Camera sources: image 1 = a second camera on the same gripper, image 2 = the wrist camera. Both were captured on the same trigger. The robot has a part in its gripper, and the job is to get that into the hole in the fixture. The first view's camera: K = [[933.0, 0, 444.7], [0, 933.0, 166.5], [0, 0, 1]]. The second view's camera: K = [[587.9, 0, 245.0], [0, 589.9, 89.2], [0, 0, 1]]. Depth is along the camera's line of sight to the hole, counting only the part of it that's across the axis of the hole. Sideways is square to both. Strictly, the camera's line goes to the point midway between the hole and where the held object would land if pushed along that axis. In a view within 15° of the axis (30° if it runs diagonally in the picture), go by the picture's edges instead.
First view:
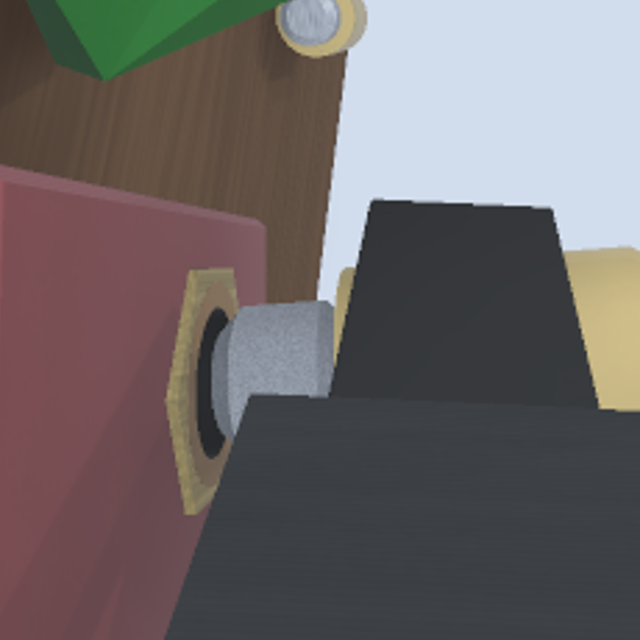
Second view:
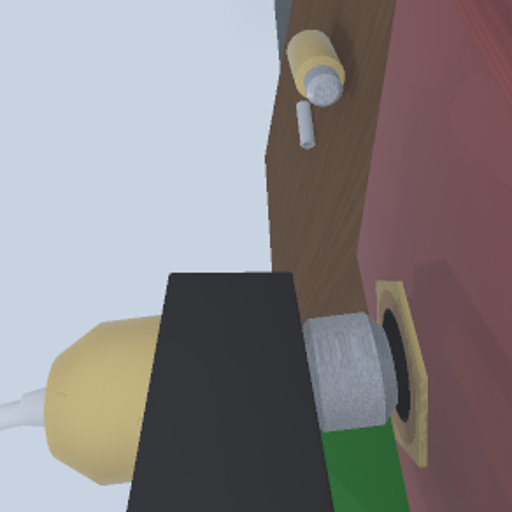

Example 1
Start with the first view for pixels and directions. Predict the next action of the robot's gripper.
Swing the part's rear end 3° down in the image and 2° away from the camera, pivoting on its tip. Then guide it straight in.
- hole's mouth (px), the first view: [216, 381]
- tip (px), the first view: [226, 381]
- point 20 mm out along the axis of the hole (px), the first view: [396, 379]
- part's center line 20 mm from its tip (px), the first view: [406, 369]
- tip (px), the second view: [388, 364]
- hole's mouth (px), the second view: [395, 363]
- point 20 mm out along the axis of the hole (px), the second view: [269, 371]
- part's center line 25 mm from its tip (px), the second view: [231, 383]
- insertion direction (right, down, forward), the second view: [1.00, -0.06, 0.01]
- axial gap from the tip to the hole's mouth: 1 mm
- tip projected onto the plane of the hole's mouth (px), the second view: [395, 363]
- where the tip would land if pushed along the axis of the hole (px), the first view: [216, 381]
